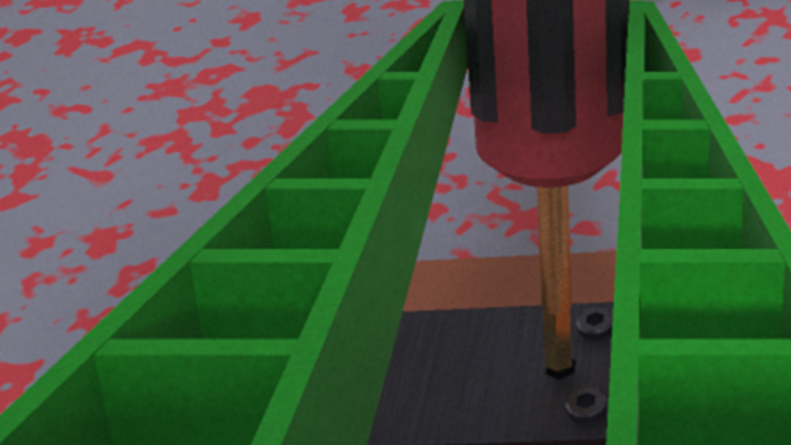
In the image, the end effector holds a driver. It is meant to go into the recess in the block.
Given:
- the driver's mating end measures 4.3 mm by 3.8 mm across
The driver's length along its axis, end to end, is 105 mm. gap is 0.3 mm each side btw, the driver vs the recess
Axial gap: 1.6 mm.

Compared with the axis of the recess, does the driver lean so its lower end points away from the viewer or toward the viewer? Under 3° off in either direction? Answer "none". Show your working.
Lower end at (558, 363)
50 mm back along its center line: (547, 46)
If it were straight, that would be at (504, 71)
The difference has a component of 22.3 px away from the viewer
At about 4.03 px/mm, that's 22.3 / 4.03 = 5.5 mm
Its back end leans asin(5.5 / 50) = 6° that way, so its lower end points toward the viewer
=> toward
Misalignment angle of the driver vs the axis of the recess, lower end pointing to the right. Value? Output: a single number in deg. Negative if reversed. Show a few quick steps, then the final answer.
Lower end at (558, 363)
50 mm back along its center line: (547, 46)
If it were straight, that would be at (504, 71)
The difference has a component of 47.5 px to the right
At about 7.9 px/mm, that's 47.5 / 7.9 = 6.0 mm
Its back end leans asin(6.0 / 50) = 7° that way, so its lower end points to the left
=> -7
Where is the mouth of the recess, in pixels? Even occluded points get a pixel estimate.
(560, 367)
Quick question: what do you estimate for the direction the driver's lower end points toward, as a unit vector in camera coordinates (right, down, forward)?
[0.00, 0.91, 0.41]
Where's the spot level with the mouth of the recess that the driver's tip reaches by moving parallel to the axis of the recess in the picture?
(560, 370)
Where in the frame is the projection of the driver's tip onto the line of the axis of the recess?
(559, 359)
